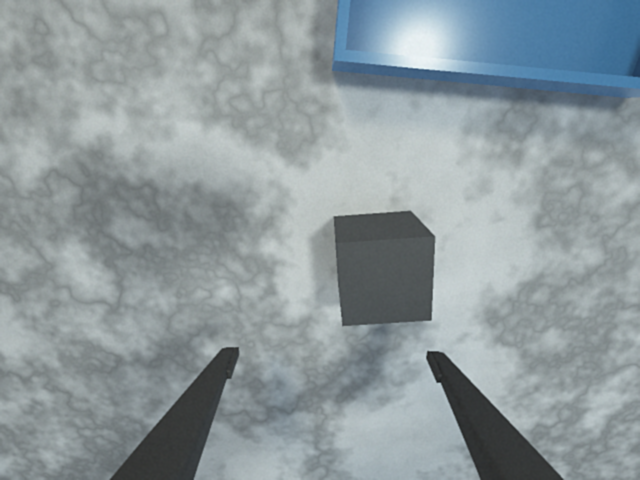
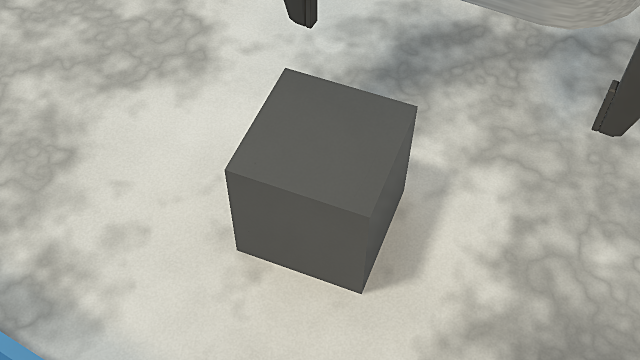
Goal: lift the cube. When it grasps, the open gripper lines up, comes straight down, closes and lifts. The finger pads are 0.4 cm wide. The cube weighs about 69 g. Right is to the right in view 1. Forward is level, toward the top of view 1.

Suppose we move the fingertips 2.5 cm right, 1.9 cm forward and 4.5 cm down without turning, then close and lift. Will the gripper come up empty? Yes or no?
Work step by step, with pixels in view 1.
Open fingertips: (299, 271) and (451, 275)
Their height above the table: 0.6 cm
Way in: clear.
The fingers overlap it by 3.6 cm from their tips.
Width at the pads: 4.2 cm
Once gripped, the pads press on it about 5° from head-on.
Weight: about 69 g
Center of mass: (378, 264), 1.2 cm horizontally from the middle of where it's gripped
The pads can hold that.
Answer: No
